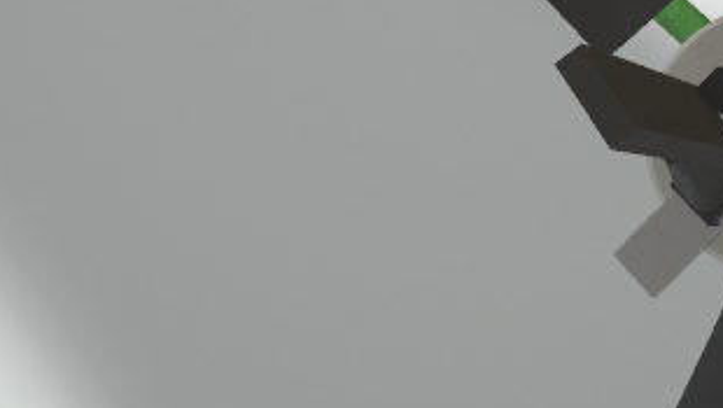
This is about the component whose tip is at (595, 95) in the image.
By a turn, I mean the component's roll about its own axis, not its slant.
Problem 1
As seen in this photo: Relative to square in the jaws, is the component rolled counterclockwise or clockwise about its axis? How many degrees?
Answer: 9° clockwise

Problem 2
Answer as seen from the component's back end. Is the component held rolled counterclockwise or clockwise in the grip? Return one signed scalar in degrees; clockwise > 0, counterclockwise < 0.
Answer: -9

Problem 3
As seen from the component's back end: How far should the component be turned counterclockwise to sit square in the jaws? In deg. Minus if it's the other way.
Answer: -9
